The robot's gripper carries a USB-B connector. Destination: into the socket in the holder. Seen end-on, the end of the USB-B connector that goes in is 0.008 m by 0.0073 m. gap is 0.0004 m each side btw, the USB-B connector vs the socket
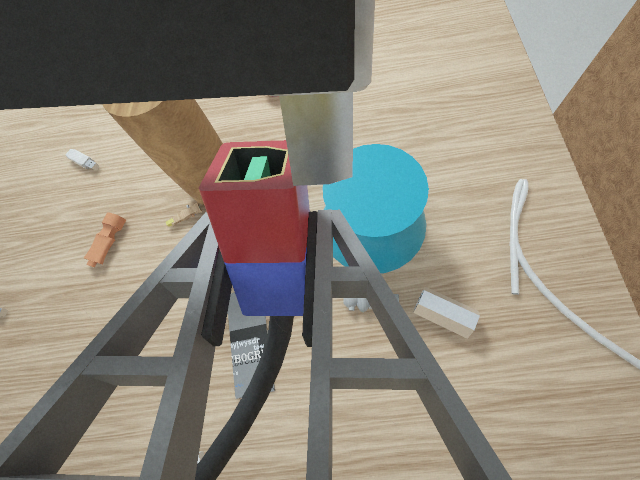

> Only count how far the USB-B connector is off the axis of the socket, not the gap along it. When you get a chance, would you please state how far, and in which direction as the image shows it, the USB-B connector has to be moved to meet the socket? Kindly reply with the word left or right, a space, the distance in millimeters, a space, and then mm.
left 9.0 mm

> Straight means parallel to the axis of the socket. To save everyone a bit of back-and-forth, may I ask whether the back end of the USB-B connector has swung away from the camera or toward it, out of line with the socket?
Toward

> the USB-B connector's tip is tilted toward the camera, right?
no

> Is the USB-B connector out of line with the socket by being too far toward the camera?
Yes

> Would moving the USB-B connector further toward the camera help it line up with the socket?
No
